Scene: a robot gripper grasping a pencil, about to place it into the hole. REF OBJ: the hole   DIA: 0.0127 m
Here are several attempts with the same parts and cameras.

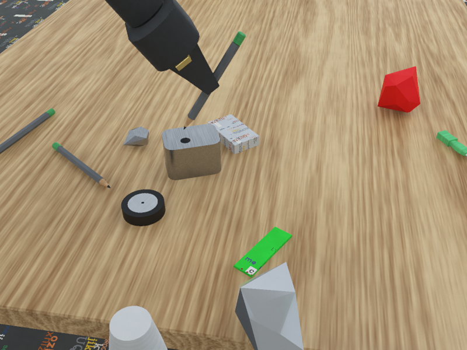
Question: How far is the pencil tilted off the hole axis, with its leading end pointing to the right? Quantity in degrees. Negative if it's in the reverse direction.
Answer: -34
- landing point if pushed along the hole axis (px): (184, 140)

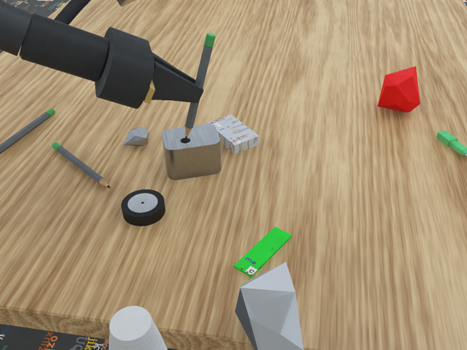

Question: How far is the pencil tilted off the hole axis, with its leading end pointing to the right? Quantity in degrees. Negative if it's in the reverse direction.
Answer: -16
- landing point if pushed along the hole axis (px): (186, 142)

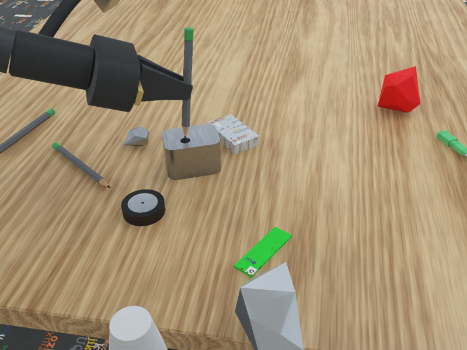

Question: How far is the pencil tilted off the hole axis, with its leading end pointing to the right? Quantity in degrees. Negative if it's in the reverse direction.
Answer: -7
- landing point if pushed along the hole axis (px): (185, 140)

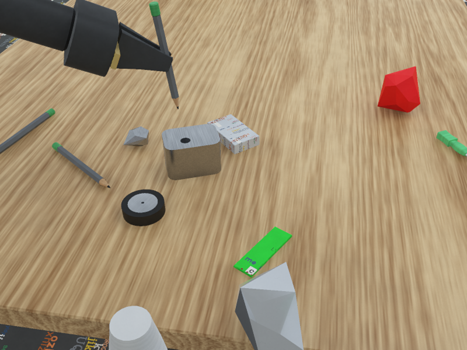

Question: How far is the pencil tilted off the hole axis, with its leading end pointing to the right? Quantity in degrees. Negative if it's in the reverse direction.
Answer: 7
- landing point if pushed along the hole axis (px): (180, 128)

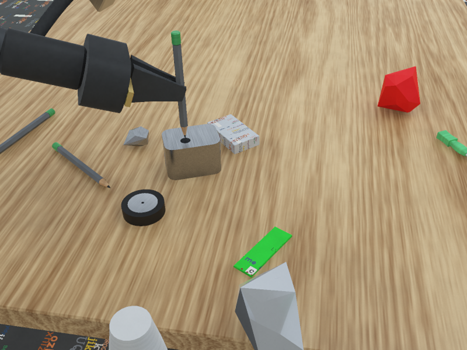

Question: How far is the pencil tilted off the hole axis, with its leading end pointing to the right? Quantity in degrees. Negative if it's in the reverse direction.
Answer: 0
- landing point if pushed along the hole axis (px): (185, 140)

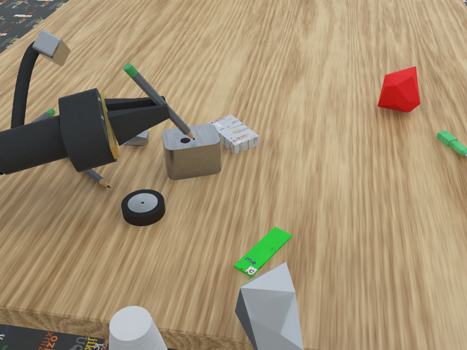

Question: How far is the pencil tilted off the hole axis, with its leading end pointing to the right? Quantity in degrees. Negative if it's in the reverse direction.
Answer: 29
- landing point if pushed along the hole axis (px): (194, 141)

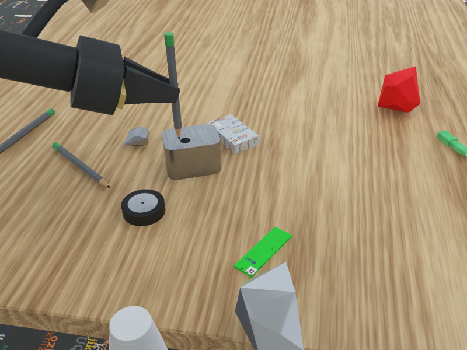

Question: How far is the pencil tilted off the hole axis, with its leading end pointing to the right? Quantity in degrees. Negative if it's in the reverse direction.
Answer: 0
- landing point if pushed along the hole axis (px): (179, 142)

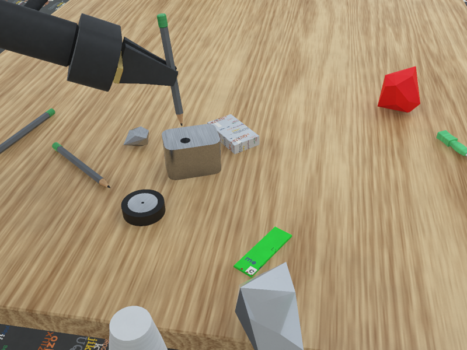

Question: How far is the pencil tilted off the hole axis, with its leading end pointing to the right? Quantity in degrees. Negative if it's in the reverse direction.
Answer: 5
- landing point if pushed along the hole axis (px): (183, 140)
